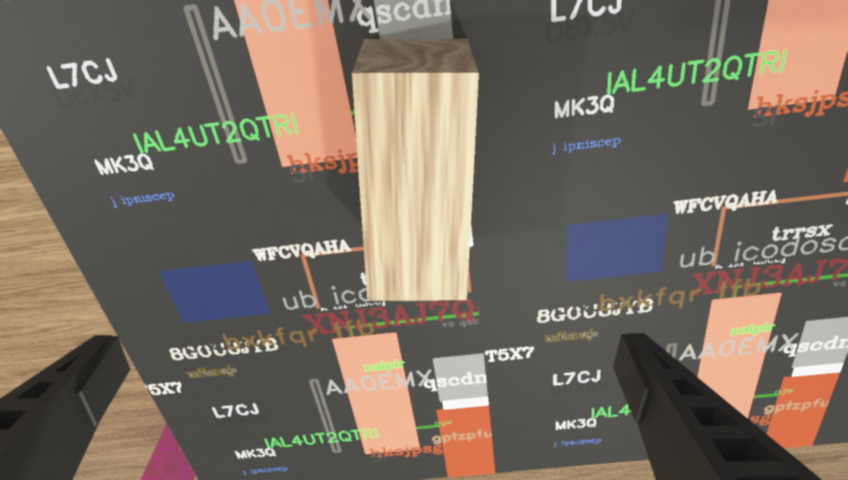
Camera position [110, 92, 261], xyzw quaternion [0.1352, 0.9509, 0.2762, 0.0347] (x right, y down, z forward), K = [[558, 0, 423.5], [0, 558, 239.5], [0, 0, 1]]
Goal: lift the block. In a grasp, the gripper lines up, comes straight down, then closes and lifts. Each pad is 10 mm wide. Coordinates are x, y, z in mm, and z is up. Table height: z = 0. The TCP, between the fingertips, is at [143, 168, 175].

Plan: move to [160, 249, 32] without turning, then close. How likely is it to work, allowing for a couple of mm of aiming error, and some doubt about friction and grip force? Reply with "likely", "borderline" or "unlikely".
likely

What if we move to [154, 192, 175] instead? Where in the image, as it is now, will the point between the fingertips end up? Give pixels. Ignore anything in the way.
[358, 432]

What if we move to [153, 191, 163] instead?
[366, 391]

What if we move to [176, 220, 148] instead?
[330, 431]

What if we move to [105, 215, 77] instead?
[519, 240]
